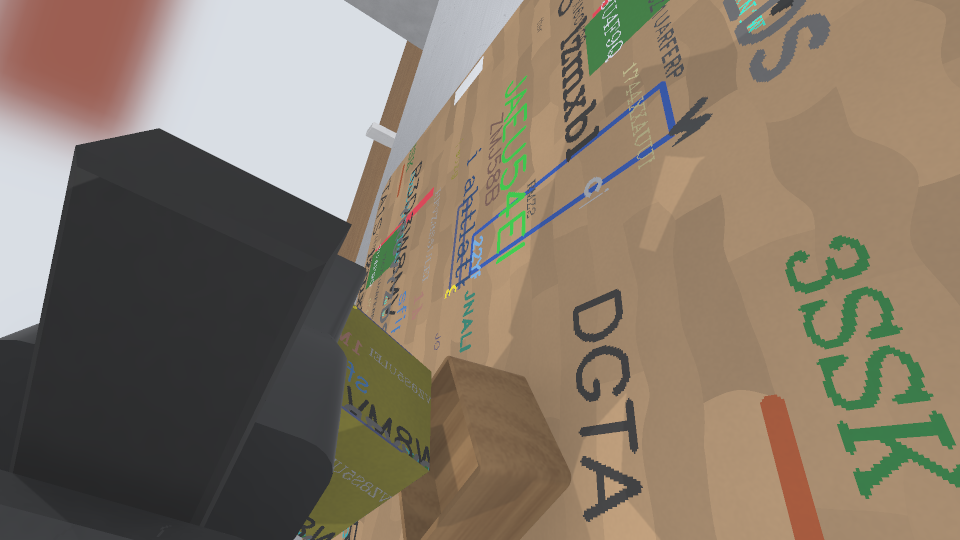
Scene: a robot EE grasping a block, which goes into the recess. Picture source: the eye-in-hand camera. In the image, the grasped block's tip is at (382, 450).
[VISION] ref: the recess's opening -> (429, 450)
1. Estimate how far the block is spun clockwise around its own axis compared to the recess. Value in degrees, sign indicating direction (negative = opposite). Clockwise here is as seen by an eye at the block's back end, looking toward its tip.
1
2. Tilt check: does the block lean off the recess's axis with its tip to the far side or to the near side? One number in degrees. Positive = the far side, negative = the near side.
8
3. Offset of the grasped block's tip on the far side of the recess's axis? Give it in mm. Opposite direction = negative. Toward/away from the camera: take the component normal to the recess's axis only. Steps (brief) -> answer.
Tip at (382, 450), recess at (429, 450)
Gap along the axis ≈ 11.5 mm
Pushed straight in, it lands at (430, 457)
Its miss has a component of 2.3 px to the near side
Scale that way ≈ 2.09 px/mm
Offset = 2.3 / 2.09 = 1.1 mm
Answer: -1.1
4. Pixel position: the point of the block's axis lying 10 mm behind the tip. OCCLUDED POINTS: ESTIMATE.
(346, 424)
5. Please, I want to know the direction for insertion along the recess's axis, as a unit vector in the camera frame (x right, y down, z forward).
[0.82, 0.33, 0.46]
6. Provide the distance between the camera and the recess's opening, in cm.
10.5 cm
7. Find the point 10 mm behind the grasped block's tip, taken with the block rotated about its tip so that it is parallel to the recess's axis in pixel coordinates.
(334, 443)
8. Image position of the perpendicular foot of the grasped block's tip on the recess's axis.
(381, 442)
